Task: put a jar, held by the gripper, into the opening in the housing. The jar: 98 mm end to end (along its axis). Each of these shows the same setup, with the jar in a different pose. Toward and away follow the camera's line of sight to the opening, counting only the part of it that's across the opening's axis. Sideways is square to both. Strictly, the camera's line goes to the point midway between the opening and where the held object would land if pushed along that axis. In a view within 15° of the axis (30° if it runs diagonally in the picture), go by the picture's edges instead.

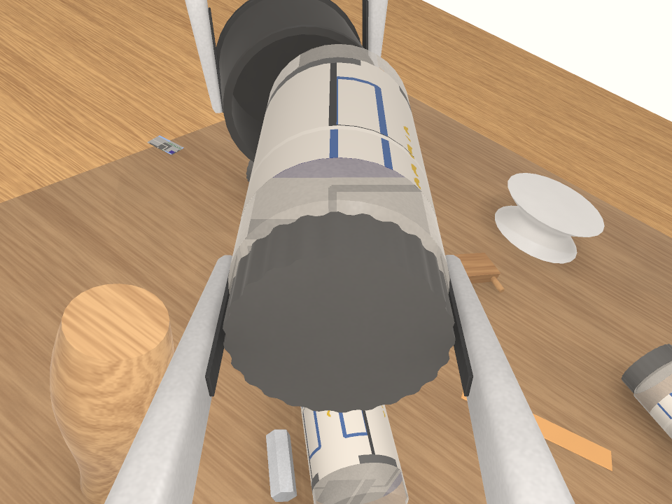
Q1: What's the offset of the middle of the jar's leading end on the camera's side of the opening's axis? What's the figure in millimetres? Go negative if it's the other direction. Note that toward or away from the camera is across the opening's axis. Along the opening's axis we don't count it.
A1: -4.1
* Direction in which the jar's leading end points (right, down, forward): [0.00, -0.63, 0.78]

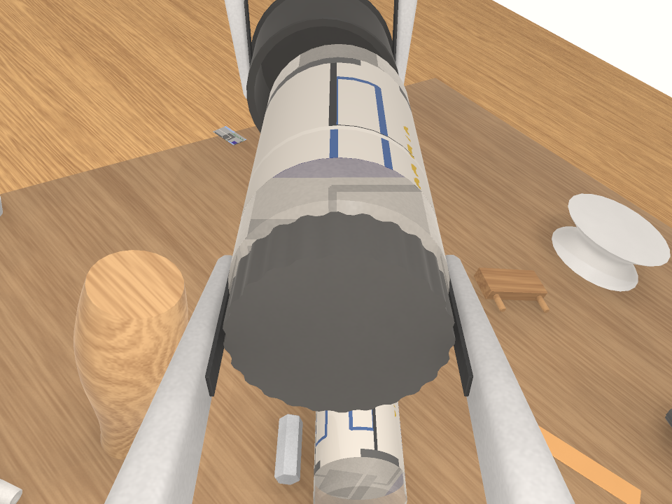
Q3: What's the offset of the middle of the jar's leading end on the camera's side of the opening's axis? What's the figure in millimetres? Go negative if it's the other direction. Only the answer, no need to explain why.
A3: -0.6
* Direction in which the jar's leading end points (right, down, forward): [0.00, -0.63, 0.78]

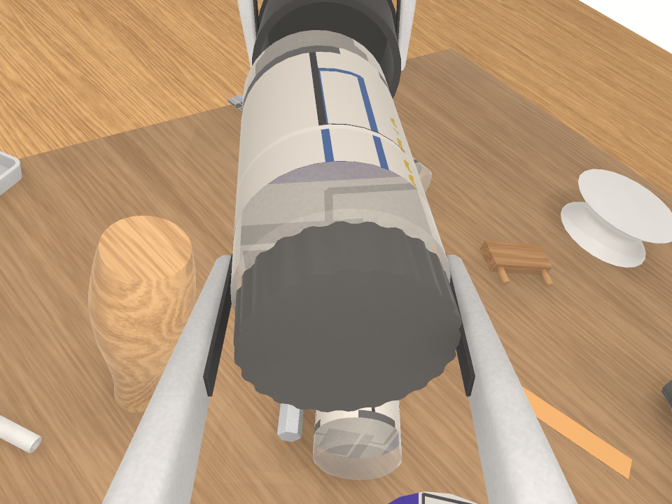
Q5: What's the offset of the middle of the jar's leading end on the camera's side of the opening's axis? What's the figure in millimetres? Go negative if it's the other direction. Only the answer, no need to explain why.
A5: 1.0
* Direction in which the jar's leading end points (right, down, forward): [-0.09, -0.68, 0.73]

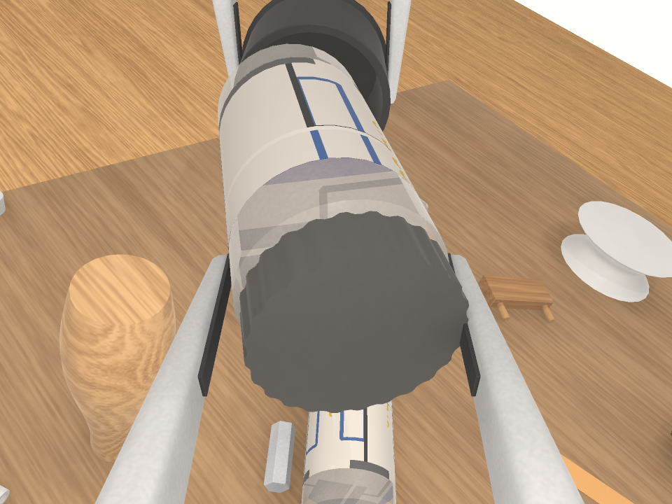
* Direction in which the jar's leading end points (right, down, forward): [-0.20, -0.62, 0.76]

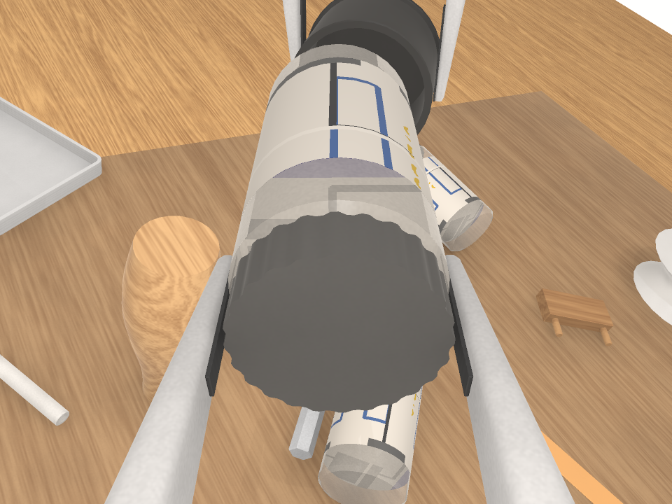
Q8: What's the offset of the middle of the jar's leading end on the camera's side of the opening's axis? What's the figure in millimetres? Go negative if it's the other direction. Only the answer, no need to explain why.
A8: 2.2
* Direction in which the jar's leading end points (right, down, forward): [0.00, -0.63, 0.78]

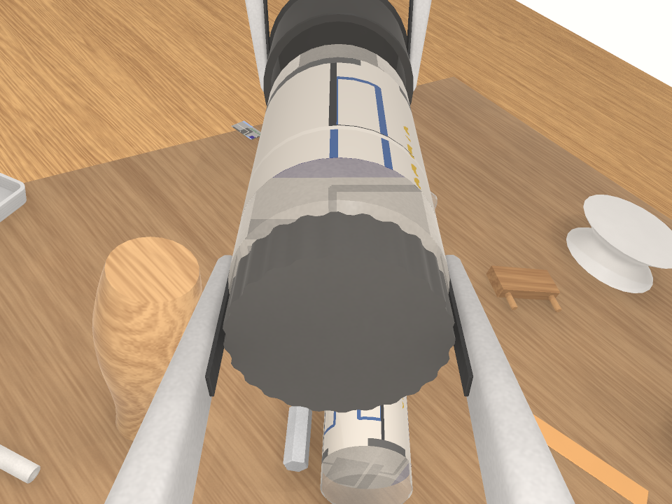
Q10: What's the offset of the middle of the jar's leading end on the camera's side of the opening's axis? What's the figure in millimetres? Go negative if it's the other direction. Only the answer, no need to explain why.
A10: 0.0
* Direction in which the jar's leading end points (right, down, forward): [0.00, -0.63, 0.78]

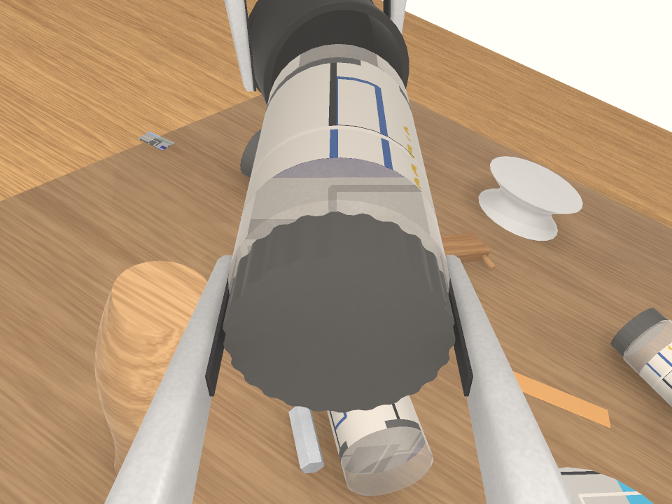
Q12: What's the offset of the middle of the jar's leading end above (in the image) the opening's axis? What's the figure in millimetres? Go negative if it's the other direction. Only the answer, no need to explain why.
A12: -3.2
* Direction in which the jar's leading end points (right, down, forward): [0.00, -0.63, 0.78]

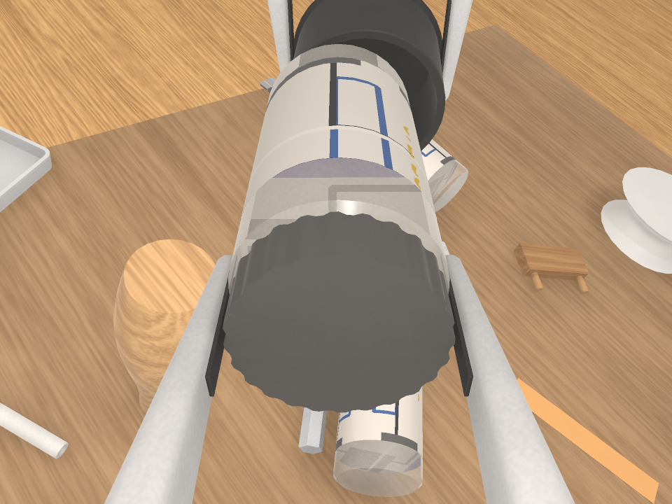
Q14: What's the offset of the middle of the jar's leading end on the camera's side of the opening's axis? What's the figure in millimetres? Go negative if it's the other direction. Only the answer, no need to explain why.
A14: -0.6
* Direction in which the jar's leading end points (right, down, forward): [0.00, -0.63, 0.78]
